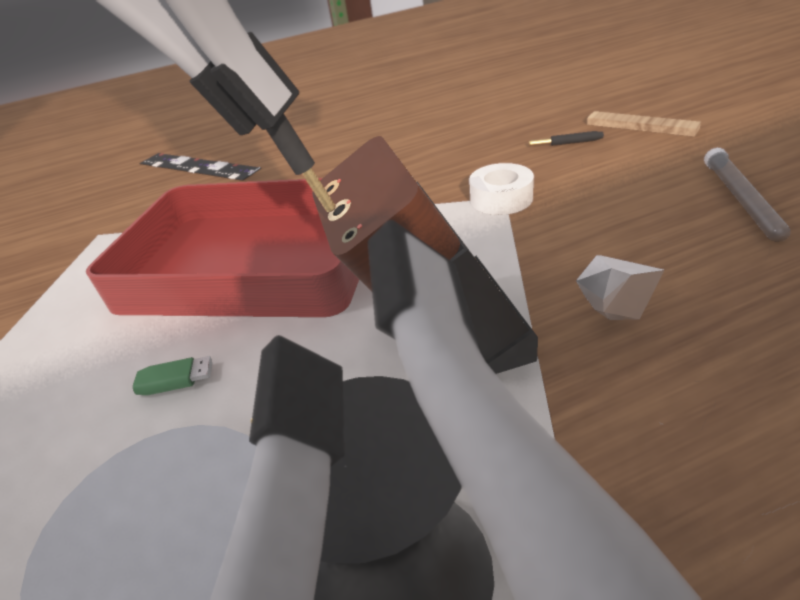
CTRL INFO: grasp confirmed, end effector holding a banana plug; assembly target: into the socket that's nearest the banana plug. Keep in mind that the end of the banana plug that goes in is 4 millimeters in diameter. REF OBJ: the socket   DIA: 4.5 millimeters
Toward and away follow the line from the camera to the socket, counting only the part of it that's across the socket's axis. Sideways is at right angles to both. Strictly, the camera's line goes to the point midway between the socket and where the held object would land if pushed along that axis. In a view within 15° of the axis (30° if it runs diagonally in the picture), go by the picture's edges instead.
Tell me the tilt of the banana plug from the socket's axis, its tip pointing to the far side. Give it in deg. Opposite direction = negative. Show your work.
If it were straight, the banana plug would be seen about 64° from end-on
It's seen about 69° from end-on
Its tail end leans 69 - 64 = 5° to the far side, so its tip points to the near side
Answer: -5
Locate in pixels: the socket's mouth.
(349, 235)
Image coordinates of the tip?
(331, 209)
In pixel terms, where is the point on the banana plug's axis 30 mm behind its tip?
(285, 138)
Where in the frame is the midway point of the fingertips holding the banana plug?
(269, 114)
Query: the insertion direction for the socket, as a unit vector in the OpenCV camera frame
[0.56, 0.56, 0.61]
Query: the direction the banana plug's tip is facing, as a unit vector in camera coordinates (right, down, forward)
[0.45, 0.71, 0.54]
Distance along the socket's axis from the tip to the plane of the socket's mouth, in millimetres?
12.2 mm
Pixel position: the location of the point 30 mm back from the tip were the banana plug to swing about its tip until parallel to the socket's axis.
(274, 149)
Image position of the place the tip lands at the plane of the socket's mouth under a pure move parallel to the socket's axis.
(352, 231)
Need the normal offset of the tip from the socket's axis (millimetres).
1.8 mm
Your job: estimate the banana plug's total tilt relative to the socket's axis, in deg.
11°
